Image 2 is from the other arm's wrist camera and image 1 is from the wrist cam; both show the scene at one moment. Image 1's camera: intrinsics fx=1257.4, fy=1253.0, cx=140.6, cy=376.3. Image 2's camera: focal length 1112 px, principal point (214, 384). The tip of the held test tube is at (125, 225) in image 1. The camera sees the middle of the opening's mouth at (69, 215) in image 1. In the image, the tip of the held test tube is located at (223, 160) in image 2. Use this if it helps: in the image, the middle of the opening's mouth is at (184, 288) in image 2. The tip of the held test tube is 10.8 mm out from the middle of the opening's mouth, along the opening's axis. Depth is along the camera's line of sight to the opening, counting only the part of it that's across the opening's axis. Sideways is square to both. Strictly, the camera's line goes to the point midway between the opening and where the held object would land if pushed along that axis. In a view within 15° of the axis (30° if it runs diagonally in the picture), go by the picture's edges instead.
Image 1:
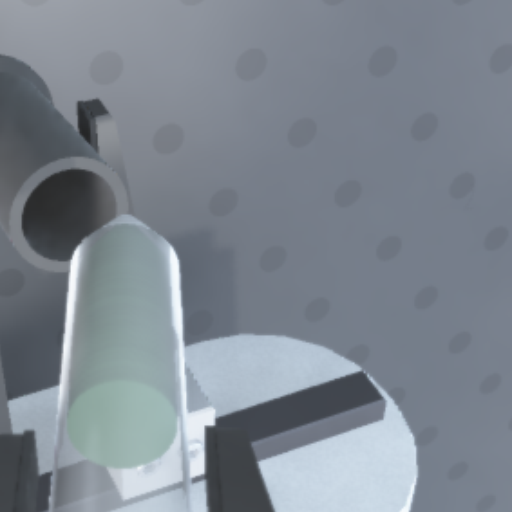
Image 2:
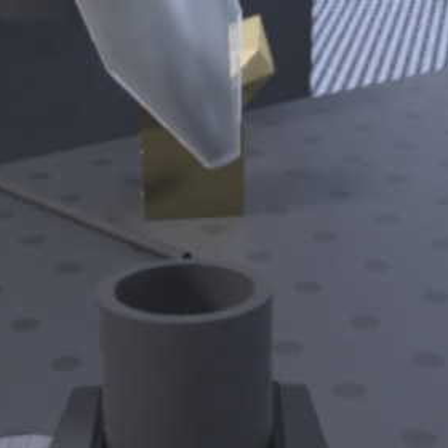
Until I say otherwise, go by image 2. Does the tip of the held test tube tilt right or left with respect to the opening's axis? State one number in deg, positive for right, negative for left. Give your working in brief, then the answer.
Tip at (223, 160)
10 mm back along its center line: (178, 51)
If it were straight, that would be at (222, 42)
The difference has a component of 44.2 px left
At about 11.95 px/mm, that's 44.2 / 11.95 = 3.7 mm
Its rear end leans asin(3.7 / 10) = 22° that way, so its tip points right
Answer: 22
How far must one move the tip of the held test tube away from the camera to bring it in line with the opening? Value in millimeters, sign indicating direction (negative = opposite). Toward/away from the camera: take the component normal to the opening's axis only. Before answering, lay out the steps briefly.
Image 2: tip at (223, 160), opening at (184, 288)
Image 1: tip at (125, 225), opening at (69, 215)
Let g be the gap along the axis, d the offset away from image 2's camera, and s the offset to the right in image 2
s ≈ 3.7 mm
In image 2 it looks 11.0 mm out along the axis: 0.93 g + 0.36 d - 0.01 s = 11.0
In image 1 it looks 5.0 mm out along the axis: 0.52 g - 0.77 d + 0.37 s = 5.0
Solving: g = 10.9 mm, d = 2.6 mm
Answer: -2.6
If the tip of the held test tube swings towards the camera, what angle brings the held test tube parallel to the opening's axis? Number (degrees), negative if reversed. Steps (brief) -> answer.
If it were straight, the held test tube would be seen about 75° from end-on
It's seen about 77° from end-on
Its rear end leans 77 - 75 = 2° away from the camera, so its tip points towards the camera
Answer: -2
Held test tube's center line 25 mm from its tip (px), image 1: (123, 340)
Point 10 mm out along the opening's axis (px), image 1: (96, 250)
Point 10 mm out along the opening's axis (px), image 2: (181, 179)
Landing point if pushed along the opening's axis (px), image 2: (225, 277)
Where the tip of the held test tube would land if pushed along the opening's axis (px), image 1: (94, 189)
